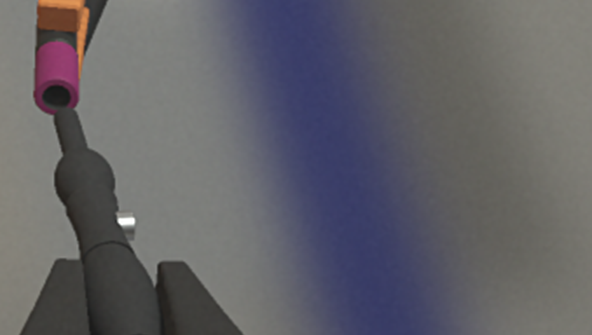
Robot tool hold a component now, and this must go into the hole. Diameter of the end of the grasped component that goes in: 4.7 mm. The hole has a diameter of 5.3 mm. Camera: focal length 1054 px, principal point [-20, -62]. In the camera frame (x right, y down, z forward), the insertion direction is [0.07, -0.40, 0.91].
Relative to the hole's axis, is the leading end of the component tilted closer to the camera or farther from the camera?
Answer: closer
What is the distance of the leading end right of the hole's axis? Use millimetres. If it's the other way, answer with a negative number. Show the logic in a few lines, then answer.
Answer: Leading end at [65, 117], hole at [56, 97]
Gap along the axis ≈ 1.0 mm
Pushed straight in, it lands at [65, 114]
Its miss has a component of 8.8 px right
Scale that way ≈ 5.5 px/mm
Offset = 8.8 / 5.5 = 1.6 mm
Answer: 1.6
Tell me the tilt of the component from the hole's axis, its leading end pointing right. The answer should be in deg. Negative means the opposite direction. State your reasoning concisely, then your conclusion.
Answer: Leading end at [65, 117]
50 mm back along its center line: [125, 322]
If it were straight, that would be at [67, 316]
The difference has a component of 58.2 px right
At about 7.23 px/mm, that's 58.2 / 7.23 = 8.0 mm
Its back end leans asin(8.0 / 50) = 9° that way, so its leading end points left
Answer: -9
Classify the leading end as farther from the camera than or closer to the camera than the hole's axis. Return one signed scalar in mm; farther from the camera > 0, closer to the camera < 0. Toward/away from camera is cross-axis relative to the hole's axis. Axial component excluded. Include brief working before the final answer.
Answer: Leading end at [65, 117], hole at [56, 97]
Gap along the axis ≈ 1.0 mm
Pushed straight in, it lands at [65, 114]
Its miss has a component of 16.6 px farther from the camera
Scale that way ≈ 4.68 px/mm
Offset = 16.6 / 4.68 = 3.5 mm
Answer: 3.5
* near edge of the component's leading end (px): [65, 106]
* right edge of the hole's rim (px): [71, 97]
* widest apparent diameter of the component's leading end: 26 px
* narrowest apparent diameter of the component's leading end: 21 px
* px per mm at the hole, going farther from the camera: 4.7
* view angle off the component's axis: 36 deg
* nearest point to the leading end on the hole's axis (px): [56, 100]
